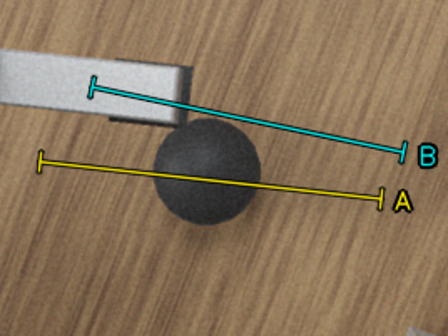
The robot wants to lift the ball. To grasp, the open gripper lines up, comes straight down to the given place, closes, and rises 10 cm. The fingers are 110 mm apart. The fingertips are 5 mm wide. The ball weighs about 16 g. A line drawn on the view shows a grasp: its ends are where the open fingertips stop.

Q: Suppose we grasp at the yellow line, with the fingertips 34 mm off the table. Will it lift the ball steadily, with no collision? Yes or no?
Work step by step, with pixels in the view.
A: Open fingertips: [40, 161] and [381, 198]
Way in: clear.
The fingers overlap it by 2 mm from their tips.
They meet a corner or a slope.
That's too steep for friction to hold.
Answer: No
